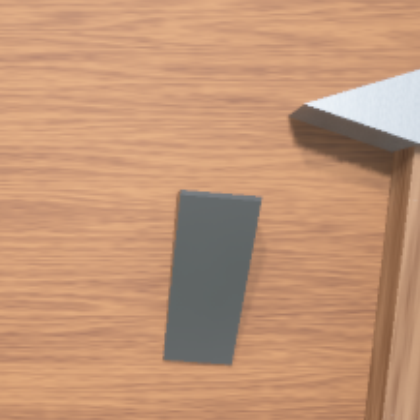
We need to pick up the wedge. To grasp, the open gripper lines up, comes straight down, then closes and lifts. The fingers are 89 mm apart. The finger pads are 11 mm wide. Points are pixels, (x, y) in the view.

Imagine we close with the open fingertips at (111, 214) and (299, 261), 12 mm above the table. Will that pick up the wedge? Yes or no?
Yes
